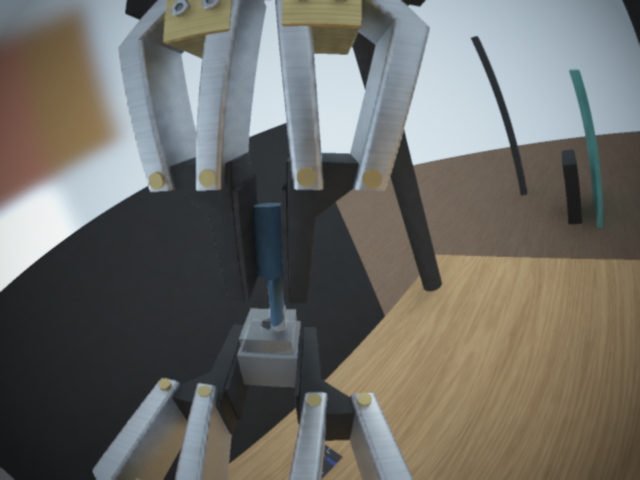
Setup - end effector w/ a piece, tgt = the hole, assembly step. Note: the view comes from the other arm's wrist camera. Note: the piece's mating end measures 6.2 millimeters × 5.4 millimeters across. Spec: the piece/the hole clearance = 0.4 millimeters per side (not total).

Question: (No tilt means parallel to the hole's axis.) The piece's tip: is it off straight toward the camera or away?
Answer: Toward, by 6°.
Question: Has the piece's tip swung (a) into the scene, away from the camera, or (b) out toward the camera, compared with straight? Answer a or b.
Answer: b
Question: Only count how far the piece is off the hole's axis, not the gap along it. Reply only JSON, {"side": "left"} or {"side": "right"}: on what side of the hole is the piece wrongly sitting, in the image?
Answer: {"side": "right"}
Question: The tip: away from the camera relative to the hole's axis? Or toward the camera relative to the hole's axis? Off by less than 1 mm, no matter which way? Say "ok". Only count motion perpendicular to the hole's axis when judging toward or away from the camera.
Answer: toward
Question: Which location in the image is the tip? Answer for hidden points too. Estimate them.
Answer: [279, 327]
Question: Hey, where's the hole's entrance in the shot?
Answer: [269, 323]
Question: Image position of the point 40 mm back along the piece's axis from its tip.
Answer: [270, 215]
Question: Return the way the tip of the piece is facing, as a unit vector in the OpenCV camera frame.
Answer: [0.03, 0.97, 0.24]
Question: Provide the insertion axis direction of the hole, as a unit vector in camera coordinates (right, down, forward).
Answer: [0.00, 0.94, 0.33]
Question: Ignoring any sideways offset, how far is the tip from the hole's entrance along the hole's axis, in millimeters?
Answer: 1.5 mm
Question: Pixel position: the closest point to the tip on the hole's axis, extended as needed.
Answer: [268, 320]
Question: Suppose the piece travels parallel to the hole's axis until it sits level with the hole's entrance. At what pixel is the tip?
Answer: [279, 330]
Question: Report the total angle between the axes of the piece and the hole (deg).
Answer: 6 degrees
